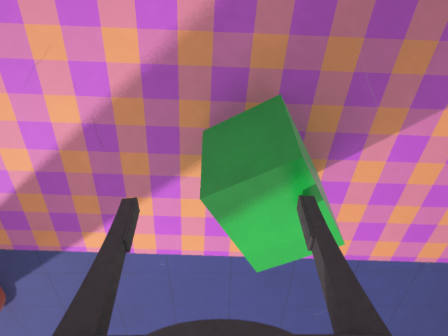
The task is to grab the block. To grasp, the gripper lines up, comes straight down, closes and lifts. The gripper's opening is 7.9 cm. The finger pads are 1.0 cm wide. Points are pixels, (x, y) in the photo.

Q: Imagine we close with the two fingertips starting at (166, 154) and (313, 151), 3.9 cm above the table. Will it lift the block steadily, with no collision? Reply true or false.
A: false
